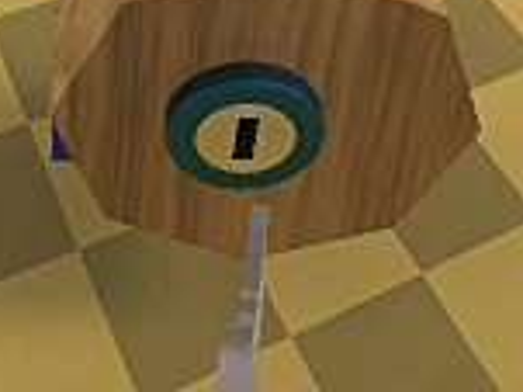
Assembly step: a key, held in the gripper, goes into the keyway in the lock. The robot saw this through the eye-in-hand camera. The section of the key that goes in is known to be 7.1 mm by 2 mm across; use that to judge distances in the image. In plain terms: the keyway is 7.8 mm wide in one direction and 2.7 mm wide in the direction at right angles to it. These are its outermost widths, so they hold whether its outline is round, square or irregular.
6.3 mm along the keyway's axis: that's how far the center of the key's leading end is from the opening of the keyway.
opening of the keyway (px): (245, 138)
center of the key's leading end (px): (259, 211)
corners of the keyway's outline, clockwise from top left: (238, 117), (259, 118), (252, 159), (231, 158)
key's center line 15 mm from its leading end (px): (250, 310)
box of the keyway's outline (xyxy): [231, 117, 259, 159]
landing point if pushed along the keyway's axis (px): (255, 166)
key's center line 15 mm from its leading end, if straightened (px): (272, 336)
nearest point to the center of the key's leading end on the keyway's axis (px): (249, 184)
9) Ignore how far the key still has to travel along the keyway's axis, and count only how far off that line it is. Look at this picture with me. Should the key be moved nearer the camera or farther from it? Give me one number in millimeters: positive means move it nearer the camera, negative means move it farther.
+5.4 mm
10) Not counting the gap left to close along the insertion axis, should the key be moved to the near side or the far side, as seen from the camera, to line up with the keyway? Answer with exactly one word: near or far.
near
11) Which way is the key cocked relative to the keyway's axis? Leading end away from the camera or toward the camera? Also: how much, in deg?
15.6° away
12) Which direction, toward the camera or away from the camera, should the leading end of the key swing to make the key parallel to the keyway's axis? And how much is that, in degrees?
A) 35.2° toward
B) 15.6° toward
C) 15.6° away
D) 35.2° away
B
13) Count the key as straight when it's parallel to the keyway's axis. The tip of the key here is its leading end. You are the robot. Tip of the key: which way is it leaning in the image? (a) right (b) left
a
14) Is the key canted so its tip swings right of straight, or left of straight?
Right
